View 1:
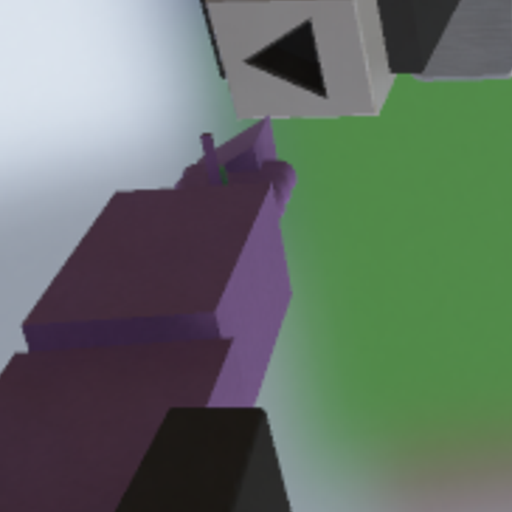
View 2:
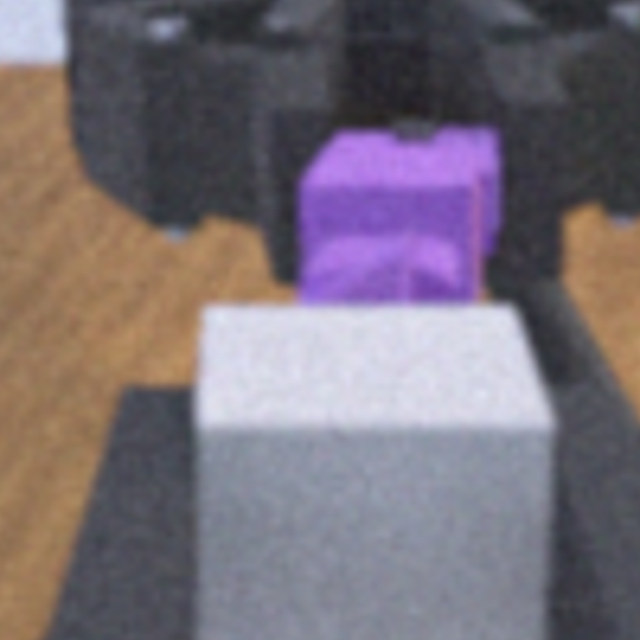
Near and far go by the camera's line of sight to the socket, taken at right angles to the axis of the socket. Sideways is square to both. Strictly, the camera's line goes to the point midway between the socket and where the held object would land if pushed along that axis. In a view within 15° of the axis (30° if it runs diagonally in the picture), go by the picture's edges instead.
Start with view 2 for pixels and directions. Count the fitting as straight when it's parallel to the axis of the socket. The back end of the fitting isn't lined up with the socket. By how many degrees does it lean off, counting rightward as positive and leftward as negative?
+6°
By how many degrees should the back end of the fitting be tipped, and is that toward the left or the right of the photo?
6°, toward the left.
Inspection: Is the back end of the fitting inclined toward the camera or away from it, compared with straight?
The back end is inclined 7° away from the camera.
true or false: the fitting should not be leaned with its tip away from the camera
false
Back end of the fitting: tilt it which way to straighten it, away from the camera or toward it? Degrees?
Toward the camera, 7°
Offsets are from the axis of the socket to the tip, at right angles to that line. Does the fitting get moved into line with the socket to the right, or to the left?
left
